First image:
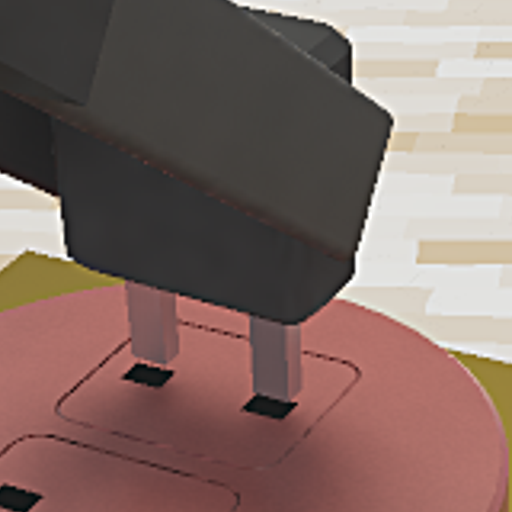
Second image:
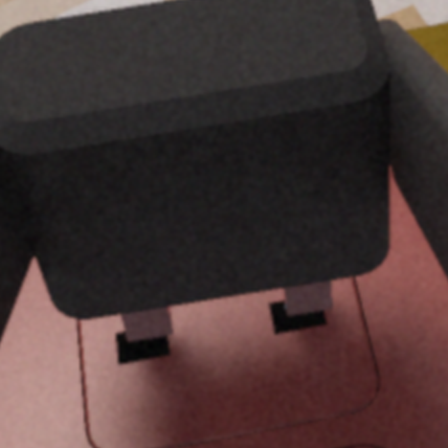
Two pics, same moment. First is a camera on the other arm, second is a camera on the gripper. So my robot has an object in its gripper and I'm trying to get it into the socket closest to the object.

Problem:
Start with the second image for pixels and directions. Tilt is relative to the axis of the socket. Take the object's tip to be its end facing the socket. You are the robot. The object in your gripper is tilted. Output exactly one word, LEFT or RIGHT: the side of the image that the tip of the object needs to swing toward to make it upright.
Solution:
RIGHT

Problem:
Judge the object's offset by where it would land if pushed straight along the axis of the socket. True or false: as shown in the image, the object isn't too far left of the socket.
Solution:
True

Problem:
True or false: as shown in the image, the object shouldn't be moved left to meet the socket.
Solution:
False

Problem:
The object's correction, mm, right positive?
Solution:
-2 mm
